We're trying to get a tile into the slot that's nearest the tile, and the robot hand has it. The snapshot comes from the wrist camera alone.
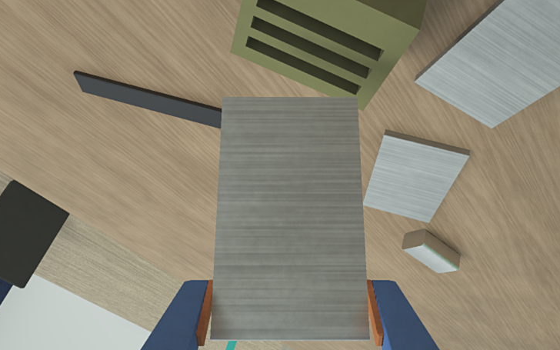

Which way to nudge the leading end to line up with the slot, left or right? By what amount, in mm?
0 mm
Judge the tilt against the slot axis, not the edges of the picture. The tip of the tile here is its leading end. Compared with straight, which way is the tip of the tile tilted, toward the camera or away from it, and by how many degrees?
Toward the camera, 8°
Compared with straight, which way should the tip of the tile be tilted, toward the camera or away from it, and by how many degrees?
Away from the camera, 8°
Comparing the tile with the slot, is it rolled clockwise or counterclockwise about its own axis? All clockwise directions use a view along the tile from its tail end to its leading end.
counterclockwise
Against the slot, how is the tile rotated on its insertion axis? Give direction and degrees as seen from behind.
Anticlockwise 14°
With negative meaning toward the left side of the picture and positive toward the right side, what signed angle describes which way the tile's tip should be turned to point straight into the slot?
+19°
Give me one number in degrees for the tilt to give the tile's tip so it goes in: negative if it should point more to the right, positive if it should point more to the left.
-19°
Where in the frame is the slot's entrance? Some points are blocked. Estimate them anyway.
(311, 48)
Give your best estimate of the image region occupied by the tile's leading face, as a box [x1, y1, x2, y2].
[222, 96, 357, 102]
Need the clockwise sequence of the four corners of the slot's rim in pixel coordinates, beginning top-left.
(253, 15), (372, 69), (366, 79), (250, 27)
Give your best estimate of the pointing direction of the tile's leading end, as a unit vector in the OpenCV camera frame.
[0.00, -0.95, 0.32]
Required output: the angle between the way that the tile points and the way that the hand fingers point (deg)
43 degrees
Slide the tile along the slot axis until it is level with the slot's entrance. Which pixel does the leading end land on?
(310, 49)
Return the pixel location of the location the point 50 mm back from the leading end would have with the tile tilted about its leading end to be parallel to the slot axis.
(237, 230)
